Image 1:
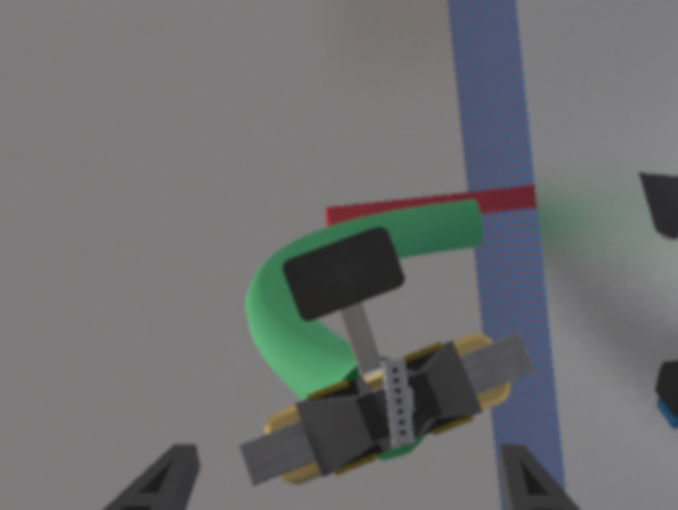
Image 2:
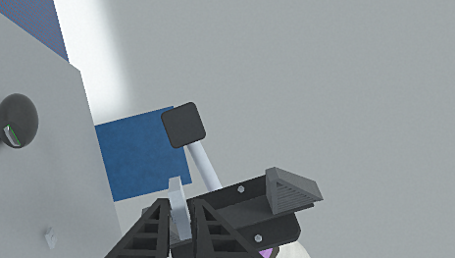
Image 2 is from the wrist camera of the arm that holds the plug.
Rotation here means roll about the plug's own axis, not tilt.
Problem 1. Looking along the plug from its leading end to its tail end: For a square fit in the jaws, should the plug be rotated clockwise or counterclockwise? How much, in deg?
Counterclockwise, 15 deg
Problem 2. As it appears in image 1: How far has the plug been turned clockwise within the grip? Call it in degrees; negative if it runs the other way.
15
